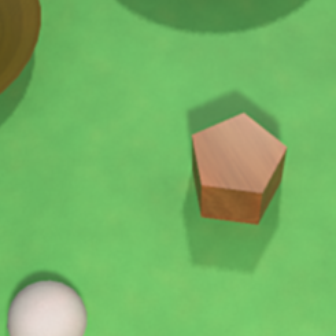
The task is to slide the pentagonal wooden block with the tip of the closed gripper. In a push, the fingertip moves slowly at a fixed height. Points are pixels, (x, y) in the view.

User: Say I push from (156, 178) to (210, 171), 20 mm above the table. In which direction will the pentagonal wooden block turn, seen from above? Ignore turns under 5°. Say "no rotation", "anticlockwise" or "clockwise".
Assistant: no rotation
